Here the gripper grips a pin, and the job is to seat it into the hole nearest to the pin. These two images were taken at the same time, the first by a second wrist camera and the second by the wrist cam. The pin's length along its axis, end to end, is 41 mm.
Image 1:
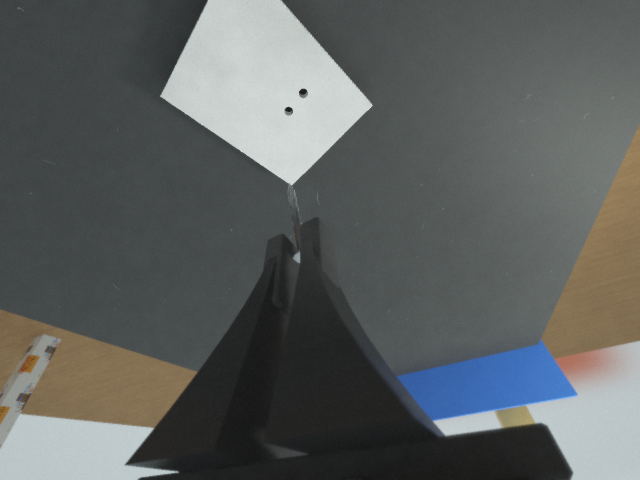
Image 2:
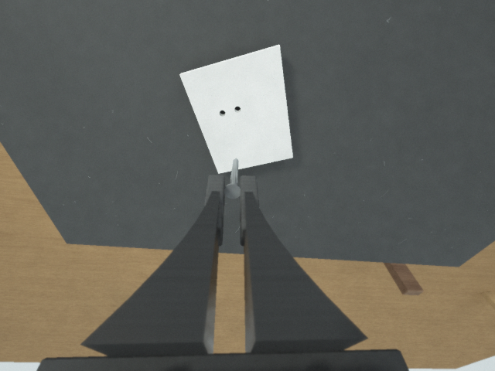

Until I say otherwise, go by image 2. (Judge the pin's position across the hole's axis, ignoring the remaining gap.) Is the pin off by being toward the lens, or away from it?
Away from the lens, 3.0 mm.

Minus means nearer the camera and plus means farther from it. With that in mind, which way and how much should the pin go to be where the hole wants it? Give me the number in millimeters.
-3.0 mm

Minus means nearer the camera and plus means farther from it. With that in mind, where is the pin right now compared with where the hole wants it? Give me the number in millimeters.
+3.0 mm

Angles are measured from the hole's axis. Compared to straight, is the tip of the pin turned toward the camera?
No

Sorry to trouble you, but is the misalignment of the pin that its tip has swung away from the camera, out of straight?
Yes

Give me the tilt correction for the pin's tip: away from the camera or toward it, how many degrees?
Toward the camera, 8°

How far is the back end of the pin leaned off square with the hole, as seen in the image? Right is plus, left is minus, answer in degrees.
-2°

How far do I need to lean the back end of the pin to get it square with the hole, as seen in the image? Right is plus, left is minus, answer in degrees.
2°
